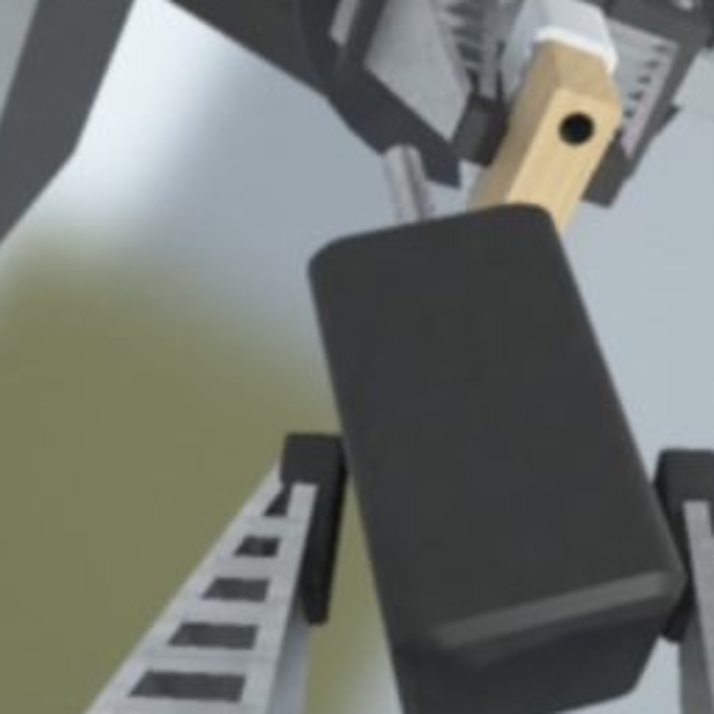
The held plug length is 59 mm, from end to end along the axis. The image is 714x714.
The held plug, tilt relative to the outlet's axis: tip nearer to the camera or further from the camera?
nearer

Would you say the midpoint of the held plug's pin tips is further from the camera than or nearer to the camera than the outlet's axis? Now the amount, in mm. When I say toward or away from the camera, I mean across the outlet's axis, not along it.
nearer, 5.6 mm

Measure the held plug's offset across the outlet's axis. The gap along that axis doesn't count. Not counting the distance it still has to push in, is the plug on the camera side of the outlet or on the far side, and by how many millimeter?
On the camera side, 5.6 mm.

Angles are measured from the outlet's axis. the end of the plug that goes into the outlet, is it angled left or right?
left

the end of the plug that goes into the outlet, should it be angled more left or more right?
right

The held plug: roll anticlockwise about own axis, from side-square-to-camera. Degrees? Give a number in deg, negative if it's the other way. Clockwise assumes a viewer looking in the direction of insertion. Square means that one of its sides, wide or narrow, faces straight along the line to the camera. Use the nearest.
-6.9

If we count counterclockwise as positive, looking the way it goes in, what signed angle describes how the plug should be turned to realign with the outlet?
-24.7°
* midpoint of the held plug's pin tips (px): (403,207)
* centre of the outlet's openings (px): (546,190)
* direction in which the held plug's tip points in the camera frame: [-0.24, -0.82, 0.52]
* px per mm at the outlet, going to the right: 7.6
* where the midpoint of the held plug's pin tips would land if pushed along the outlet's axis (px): (404,164)
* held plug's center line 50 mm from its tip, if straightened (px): (396,499)
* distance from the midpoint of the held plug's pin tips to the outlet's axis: 19.1 mm
